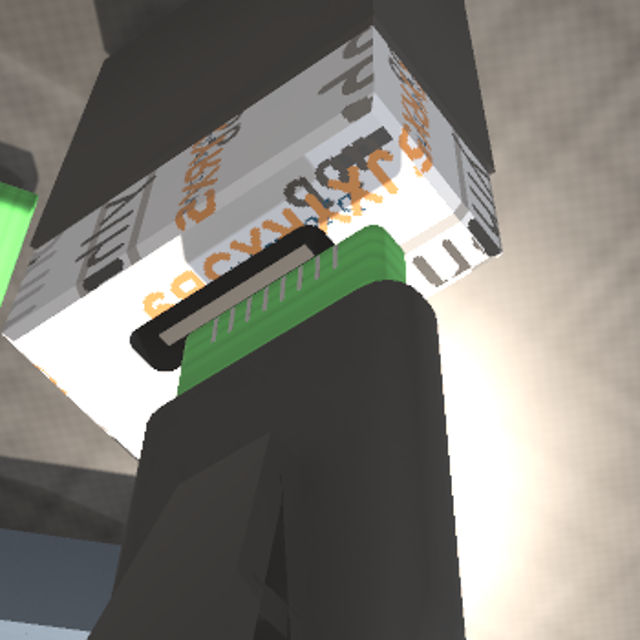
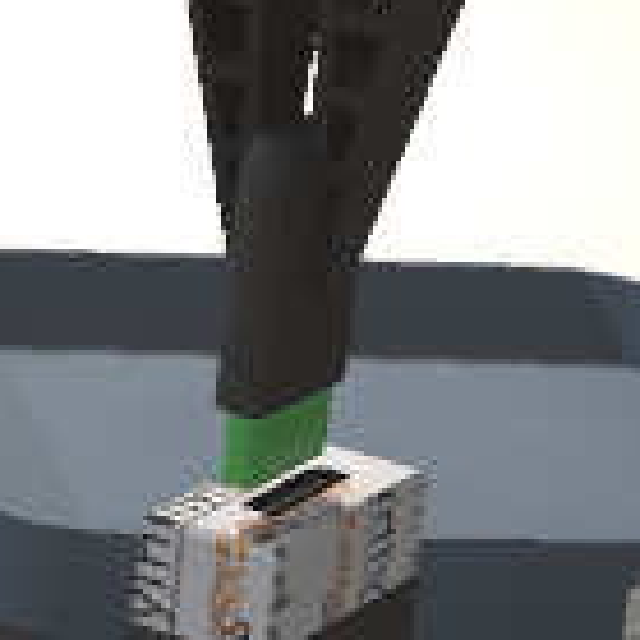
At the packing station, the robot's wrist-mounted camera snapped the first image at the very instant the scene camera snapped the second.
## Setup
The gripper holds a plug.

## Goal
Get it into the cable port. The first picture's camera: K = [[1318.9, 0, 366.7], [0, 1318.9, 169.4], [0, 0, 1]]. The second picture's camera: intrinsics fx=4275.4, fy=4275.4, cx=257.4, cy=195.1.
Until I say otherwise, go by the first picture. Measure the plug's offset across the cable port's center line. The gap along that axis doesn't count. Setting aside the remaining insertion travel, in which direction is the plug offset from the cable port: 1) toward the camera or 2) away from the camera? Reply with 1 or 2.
1
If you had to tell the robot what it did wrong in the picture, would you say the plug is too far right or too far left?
I'd say it's too far right.
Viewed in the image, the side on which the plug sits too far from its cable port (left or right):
Right
